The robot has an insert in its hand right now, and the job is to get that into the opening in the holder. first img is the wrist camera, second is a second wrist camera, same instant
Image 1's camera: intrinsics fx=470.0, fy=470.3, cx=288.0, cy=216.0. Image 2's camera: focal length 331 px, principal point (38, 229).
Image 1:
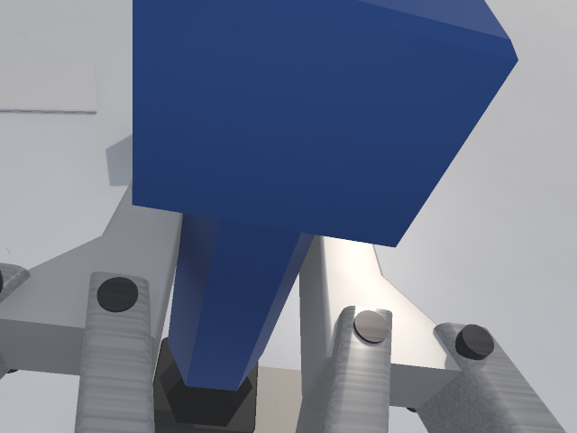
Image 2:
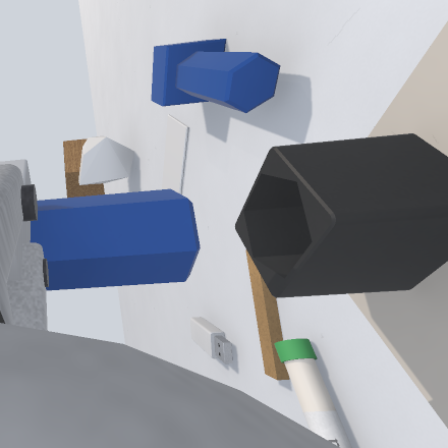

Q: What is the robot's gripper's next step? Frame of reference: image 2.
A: It's lined up and straight, so push it straight in.
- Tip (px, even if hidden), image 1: (215, 350)
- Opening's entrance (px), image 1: (206, 382)
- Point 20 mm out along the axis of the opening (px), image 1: (216, 346)
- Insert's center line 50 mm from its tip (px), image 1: (258, 197)
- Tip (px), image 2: (183, 233)
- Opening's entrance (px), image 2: (272, 224)
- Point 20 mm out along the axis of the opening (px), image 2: (179, 231)
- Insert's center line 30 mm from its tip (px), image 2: (50, 243)
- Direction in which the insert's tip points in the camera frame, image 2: [0.99, -0.08, -0.08]
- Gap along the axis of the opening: 19 mm
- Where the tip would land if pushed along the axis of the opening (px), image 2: (273, 226)
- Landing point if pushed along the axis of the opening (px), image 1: (205, 384)
